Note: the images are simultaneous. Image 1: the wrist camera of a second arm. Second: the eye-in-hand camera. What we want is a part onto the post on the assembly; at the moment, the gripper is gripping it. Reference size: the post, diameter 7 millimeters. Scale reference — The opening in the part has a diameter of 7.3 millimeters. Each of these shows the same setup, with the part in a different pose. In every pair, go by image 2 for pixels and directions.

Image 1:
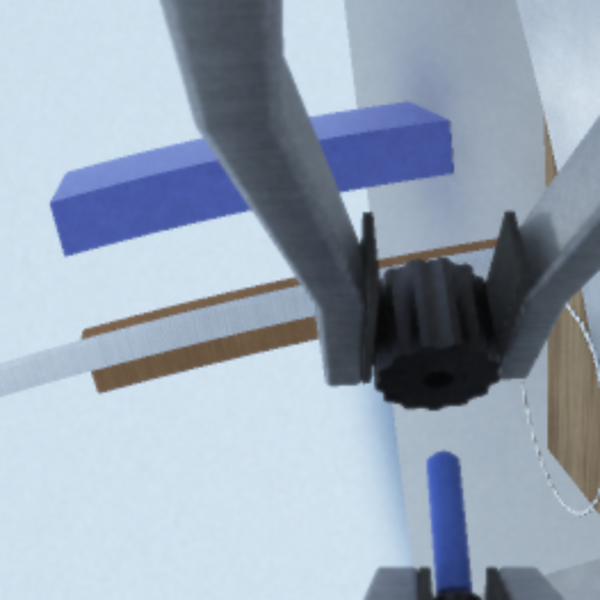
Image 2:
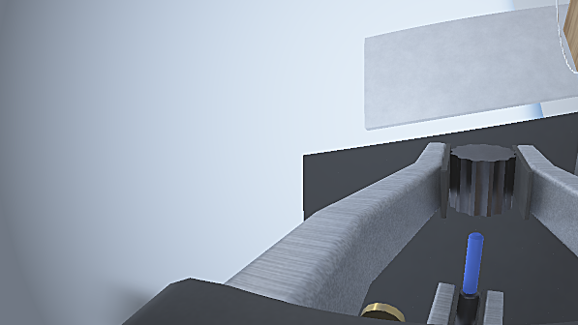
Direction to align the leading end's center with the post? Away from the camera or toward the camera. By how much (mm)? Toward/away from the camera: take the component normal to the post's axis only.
away, 4.5 mm
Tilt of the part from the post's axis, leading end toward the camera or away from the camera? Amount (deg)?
away, 7.1 deg
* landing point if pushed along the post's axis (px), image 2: (476, 237)
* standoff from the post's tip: 16.8 mm

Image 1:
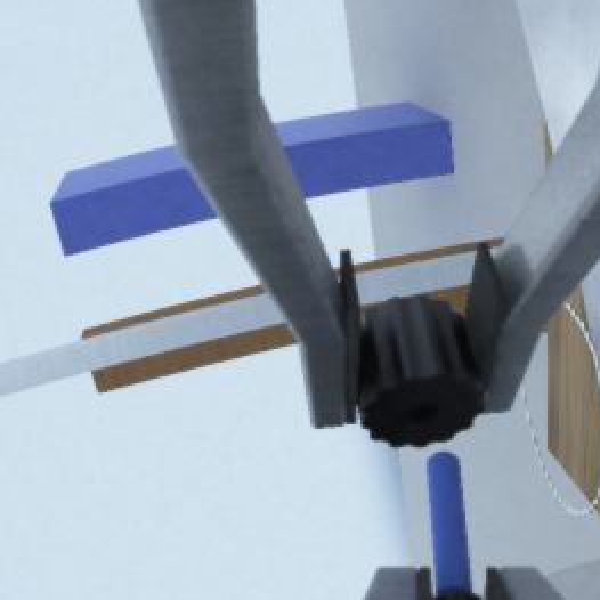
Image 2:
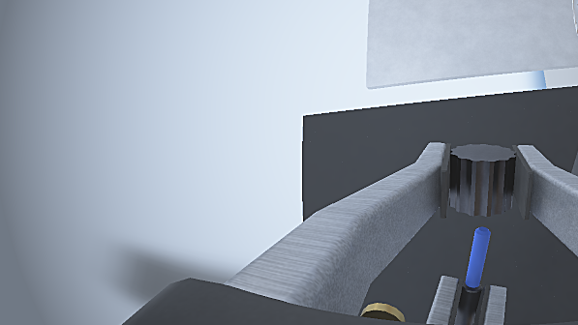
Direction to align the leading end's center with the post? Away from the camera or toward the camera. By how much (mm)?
toward, 1.1 mm
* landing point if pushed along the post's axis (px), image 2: (476, 226)
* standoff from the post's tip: 12.1 mm

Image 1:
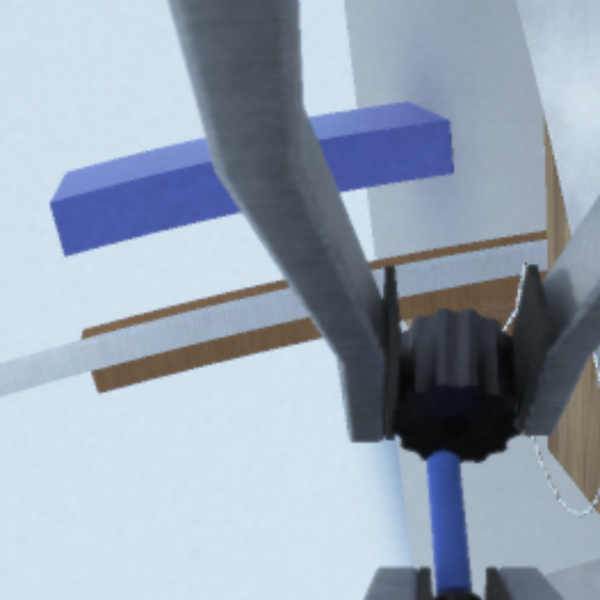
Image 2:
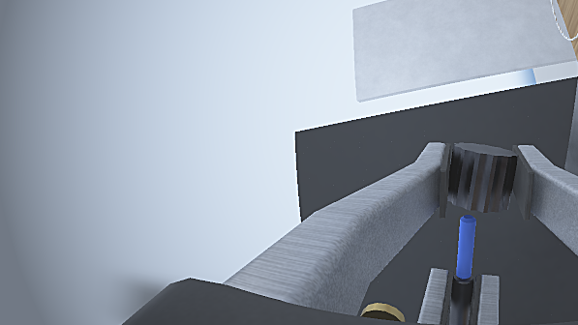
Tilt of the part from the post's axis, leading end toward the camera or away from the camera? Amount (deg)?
toward, 5.1 deg
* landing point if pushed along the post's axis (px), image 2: (475, 217)
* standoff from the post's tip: 7.5 mm

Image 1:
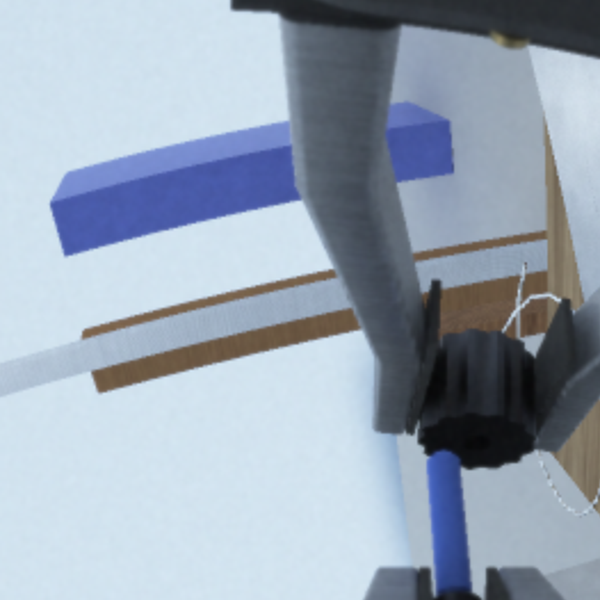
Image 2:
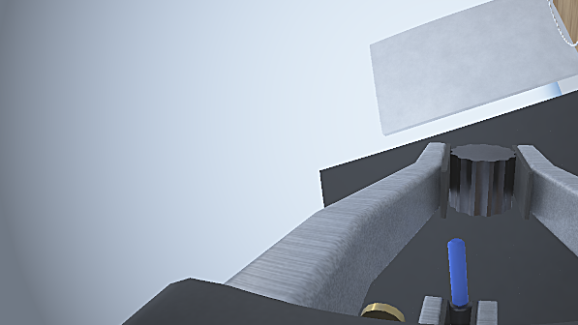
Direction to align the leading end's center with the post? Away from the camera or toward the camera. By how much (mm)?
toward, 12.3 mm
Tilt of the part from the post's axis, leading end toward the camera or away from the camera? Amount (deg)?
away, 5.6 deg
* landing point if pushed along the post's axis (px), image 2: (481, 227)
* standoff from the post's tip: 11.9 mm
